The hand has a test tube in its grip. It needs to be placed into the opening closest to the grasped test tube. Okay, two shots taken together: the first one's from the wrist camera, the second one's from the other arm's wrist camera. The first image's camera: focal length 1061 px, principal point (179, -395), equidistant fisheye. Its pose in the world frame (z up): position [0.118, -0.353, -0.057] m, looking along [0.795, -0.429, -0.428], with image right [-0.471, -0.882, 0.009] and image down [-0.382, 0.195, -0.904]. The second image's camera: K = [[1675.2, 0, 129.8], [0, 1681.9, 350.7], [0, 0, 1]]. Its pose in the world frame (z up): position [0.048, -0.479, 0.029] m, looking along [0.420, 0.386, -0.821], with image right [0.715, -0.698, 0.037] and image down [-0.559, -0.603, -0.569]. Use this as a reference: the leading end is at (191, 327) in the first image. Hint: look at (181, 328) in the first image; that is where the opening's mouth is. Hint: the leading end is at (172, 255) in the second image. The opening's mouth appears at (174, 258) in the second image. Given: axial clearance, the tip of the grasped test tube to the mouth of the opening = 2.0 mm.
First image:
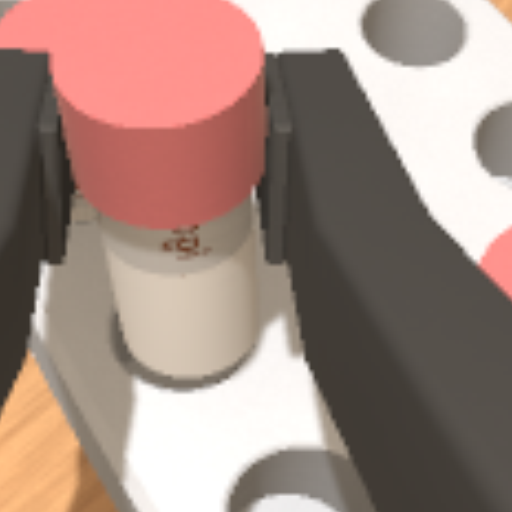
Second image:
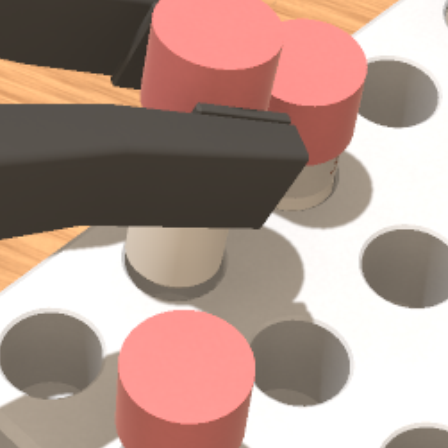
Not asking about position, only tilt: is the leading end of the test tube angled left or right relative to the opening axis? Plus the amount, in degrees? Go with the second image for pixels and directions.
left, 4.2°
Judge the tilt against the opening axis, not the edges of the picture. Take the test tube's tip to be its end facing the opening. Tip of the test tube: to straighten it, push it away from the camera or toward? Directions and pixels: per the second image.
Away
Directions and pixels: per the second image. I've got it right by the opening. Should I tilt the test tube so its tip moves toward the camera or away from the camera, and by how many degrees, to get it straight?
Tip away from the camera, 6.6°
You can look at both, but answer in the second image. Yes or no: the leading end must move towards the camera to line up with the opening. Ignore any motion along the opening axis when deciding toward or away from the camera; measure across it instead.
no
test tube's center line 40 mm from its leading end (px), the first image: (158, 71)
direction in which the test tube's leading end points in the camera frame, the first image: [0.07, 0.94, 0.33]
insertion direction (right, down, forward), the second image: [-0.04, 0.57, 0.82]
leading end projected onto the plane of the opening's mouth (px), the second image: (171, 264)
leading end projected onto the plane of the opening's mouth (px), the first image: (190, 334)
